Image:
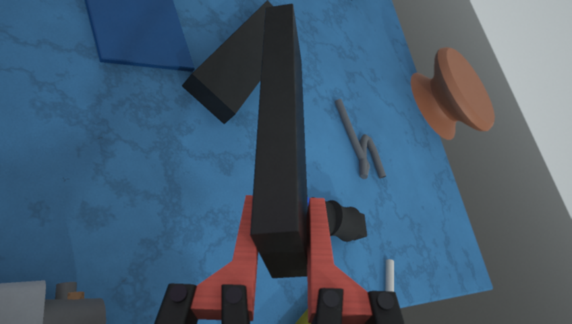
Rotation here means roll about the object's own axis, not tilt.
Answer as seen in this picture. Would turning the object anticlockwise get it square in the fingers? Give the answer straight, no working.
no
